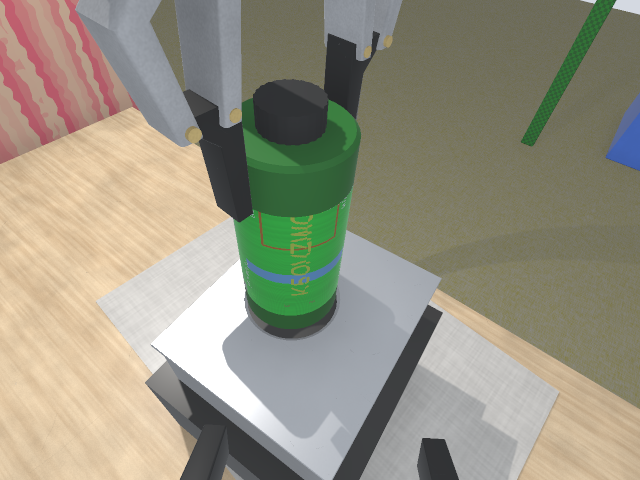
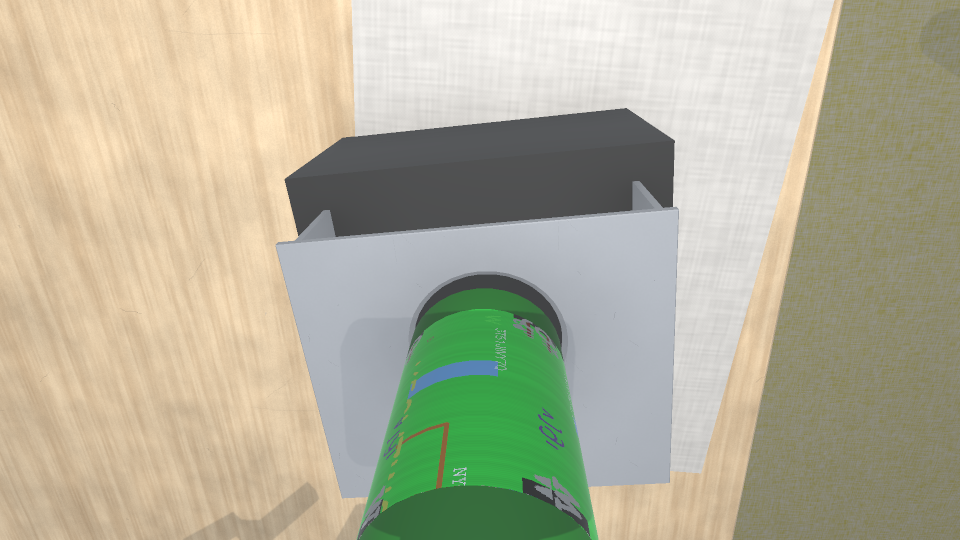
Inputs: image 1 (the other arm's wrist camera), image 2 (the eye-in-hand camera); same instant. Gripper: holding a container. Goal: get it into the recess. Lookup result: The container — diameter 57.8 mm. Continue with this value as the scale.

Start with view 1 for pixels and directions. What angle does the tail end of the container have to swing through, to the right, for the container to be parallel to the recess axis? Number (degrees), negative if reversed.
0

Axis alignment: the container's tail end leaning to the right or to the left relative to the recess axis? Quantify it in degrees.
0°

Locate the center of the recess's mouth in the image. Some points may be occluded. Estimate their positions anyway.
[292, 295]

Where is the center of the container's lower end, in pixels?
[291, 290]

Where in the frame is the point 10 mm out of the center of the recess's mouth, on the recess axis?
[292, 287]

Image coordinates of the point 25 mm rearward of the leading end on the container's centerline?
[291, 267]

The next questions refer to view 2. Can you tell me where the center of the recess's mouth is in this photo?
[487, 344]

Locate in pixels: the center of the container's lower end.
[485, 353]

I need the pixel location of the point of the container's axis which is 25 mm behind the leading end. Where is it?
[483, 392]

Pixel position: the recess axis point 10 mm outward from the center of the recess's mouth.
[487, 357]

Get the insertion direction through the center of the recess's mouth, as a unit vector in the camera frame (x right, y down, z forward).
[0.05, -0.39, 0.92]

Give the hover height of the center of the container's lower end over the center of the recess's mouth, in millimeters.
8

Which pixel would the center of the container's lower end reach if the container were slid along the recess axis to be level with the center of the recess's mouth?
[485, 343]

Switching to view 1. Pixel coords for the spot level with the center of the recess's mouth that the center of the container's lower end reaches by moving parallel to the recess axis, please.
[291, 296]

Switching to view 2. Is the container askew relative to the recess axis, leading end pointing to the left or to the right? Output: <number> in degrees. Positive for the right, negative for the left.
0
